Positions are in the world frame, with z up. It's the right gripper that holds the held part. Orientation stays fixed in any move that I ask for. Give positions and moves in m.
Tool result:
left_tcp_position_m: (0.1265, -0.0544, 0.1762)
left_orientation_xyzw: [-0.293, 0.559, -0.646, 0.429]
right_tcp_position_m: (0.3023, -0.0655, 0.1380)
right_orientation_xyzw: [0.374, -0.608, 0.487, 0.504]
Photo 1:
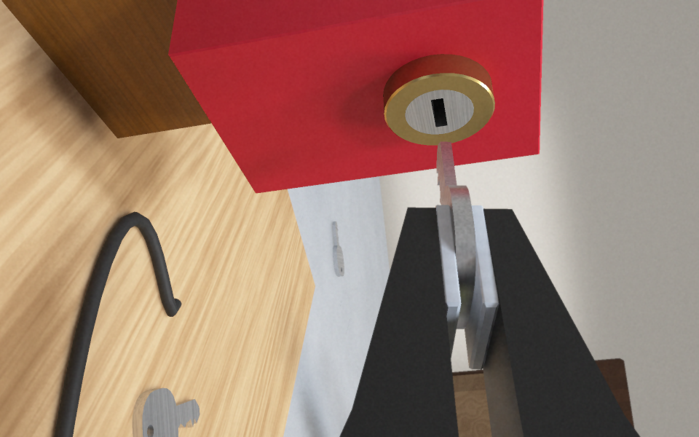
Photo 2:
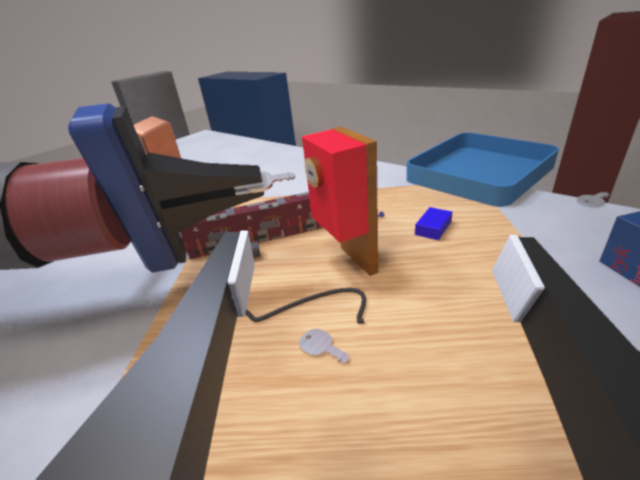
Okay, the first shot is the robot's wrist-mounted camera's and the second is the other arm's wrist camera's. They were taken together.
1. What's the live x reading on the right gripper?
0.3023

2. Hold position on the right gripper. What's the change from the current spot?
(0.0000, 0.0000, 0.0000)
